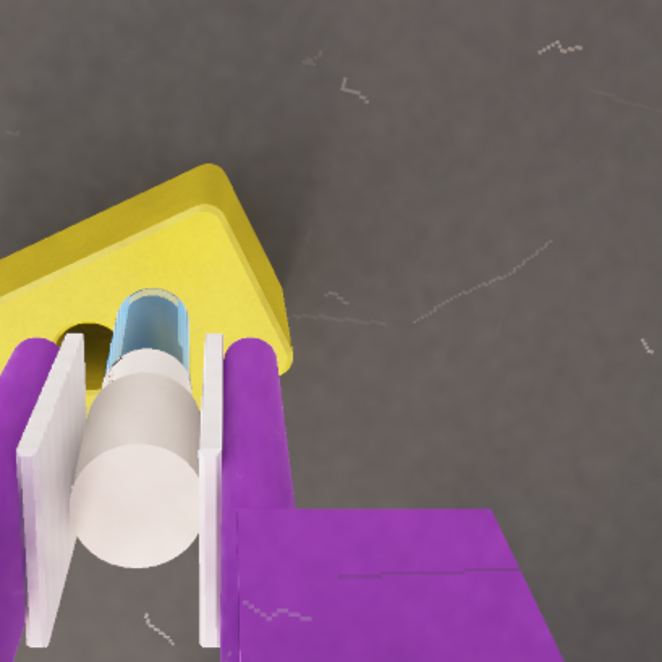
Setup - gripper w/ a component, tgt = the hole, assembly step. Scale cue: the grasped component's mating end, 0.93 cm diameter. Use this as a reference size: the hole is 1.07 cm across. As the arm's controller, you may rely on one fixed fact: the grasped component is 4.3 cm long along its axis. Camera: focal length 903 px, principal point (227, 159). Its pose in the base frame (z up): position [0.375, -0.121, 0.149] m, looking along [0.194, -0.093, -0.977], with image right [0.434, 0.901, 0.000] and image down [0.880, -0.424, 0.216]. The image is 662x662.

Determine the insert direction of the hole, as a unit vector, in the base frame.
[0.00, 0.00, -1.00]
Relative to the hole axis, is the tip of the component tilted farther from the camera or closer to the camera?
farther
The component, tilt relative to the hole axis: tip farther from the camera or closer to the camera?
farther
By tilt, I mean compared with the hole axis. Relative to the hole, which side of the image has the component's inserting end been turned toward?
Left
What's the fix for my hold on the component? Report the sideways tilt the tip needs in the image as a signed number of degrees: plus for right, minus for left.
2.4°
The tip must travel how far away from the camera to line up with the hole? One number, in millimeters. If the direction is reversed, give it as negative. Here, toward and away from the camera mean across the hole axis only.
14
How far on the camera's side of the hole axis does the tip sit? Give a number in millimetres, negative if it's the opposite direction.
14
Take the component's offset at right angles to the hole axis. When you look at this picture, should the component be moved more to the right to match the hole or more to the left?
left
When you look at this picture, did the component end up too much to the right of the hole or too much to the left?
right
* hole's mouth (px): (89, 358)
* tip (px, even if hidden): (152, 320)
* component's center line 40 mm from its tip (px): (139, 489)
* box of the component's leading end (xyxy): [120, 289, 185, 350]
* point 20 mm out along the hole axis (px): (65, 427)
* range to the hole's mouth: 13.6 cm
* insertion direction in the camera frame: [0.00, -0.22, 0.98]
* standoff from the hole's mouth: 13 mm
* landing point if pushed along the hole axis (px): (160, 283)
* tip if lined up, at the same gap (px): (74, 402)
